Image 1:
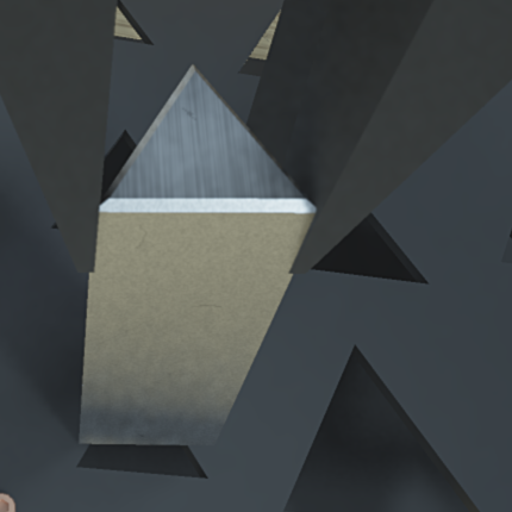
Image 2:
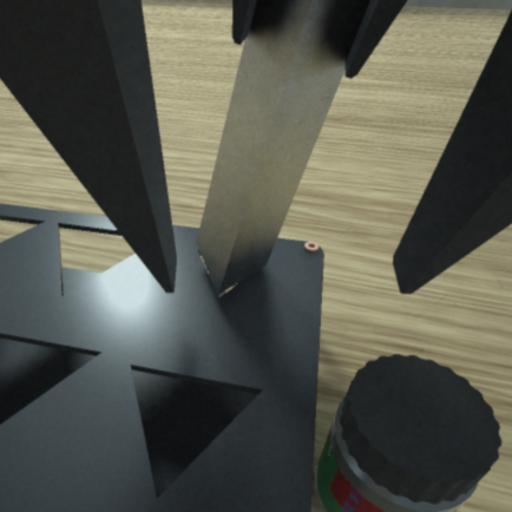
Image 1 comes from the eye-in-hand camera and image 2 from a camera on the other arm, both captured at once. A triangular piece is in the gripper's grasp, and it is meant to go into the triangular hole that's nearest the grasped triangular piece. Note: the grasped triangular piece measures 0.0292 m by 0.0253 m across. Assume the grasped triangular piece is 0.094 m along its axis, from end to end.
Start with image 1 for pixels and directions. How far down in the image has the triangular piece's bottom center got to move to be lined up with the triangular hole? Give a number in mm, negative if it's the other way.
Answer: 4.8
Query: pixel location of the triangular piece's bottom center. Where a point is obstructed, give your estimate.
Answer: [144, 409]
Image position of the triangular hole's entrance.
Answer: [141, 435]
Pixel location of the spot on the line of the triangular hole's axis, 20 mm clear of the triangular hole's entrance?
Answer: [170, 399]
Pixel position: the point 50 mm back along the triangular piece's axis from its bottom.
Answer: [167, 306]
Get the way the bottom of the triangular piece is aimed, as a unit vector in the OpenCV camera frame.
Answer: [0.03, 0.51, 0.86]
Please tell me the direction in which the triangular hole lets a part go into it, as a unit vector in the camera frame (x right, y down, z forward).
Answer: [-0.19, 0.53, 0.83]
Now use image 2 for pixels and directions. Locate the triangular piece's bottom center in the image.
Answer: [226, 269]
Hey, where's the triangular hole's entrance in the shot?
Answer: [228, 267]
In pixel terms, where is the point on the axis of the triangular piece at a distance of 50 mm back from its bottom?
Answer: [265, 147]
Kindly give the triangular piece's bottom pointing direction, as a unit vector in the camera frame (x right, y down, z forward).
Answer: [-0.21, 0.72, 0.67]
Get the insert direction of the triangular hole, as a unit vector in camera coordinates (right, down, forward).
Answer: [0.01, 0.74, 0.67]
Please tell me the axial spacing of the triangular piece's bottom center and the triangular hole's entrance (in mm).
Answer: 3.1 mm
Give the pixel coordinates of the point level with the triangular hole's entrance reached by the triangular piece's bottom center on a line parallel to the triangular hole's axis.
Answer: [226, 275]
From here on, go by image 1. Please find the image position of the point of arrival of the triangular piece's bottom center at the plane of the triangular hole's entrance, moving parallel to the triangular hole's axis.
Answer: [140, 414]
